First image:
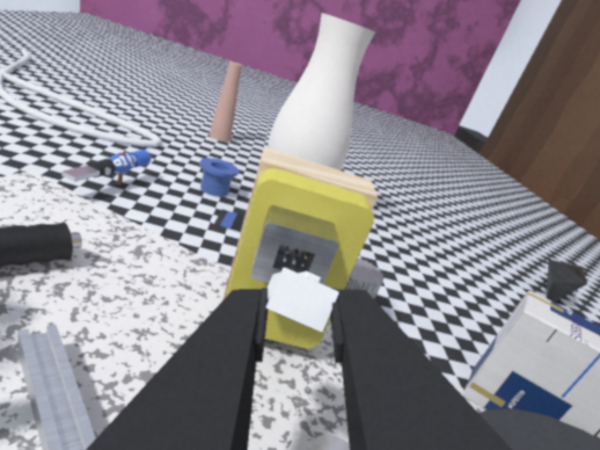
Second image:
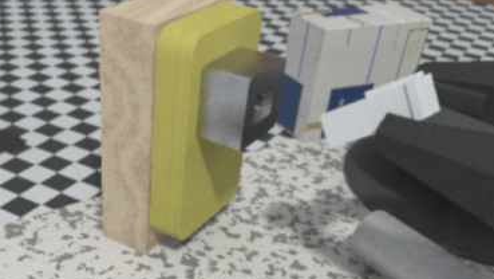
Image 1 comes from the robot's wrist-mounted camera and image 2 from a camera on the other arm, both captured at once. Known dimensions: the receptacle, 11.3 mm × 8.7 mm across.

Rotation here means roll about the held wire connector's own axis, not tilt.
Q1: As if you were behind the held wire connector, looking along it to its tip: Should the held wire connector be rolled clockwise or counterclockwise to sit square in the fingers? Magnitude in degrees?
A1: Counterclockwise, 23°
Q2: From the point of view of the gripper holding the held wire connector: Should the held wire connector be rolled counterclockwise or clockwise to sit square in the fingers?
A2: Counterclockwise
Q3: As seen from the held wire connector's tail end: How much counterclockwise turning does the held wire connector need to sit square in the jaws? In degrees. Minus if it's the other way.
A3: 23
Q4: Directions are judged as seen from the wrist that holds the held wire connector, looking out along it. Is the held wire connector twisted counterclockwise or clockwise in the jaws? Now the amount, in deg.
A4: Clockwise, 23°
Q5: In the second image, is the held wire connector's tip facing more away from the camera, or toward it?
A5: Away
